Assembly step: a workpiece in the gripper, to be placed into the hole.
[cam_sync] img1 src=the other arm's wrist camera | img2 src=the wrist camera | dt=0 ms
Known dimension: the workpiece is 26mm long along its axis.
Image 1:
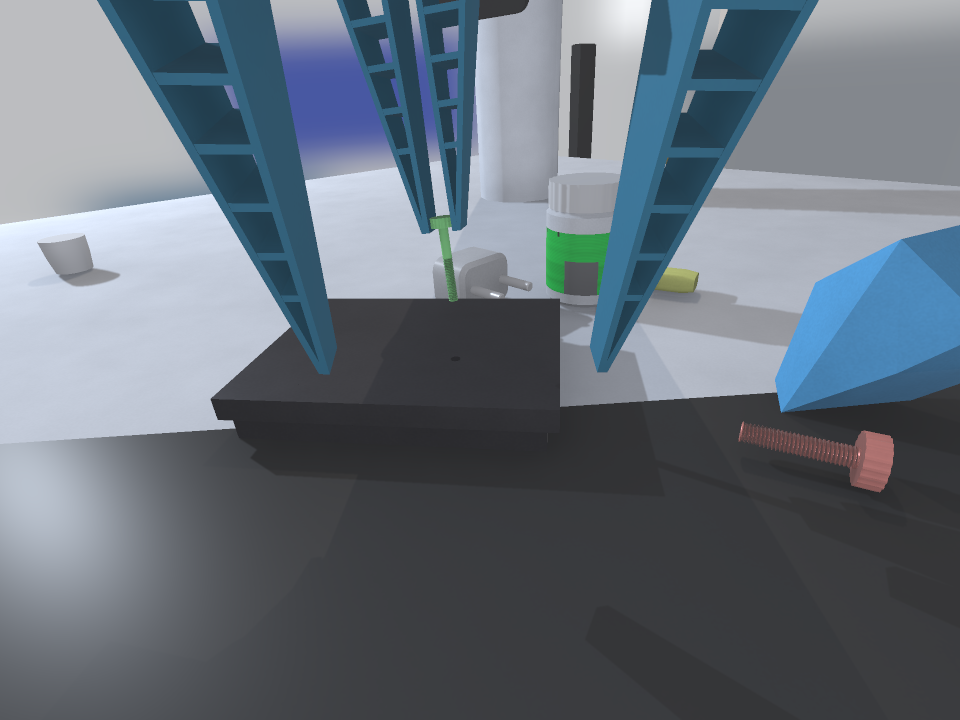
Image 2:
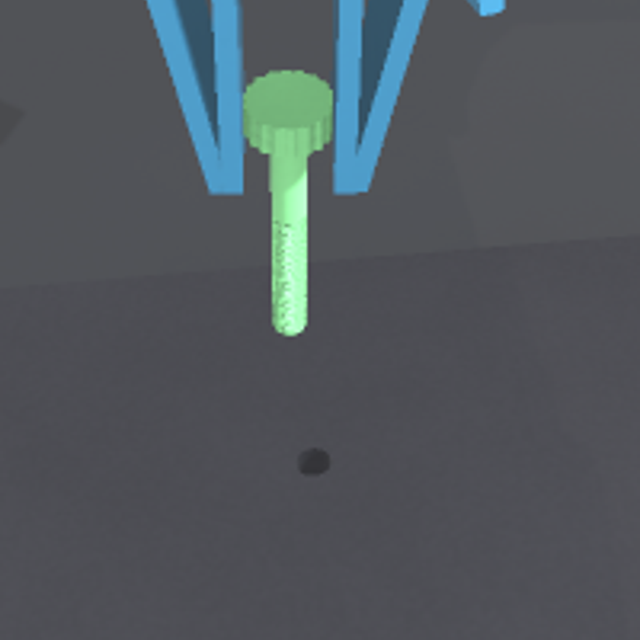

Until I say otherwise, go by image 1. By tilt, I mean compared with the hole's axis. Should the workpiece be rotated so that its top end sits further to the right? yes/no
yes
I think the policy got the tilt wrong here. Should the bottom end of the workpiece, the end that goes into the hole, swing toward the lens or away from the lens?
away
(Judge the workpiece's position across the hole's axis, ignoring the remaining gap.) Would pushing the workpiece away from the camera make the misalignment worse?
Yes
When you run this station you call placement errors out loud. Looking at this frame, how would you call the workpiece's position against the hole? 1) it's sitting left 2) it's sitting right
2
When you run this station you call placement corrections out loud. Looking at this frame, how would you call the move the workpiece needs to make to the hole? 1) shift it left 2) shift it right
1
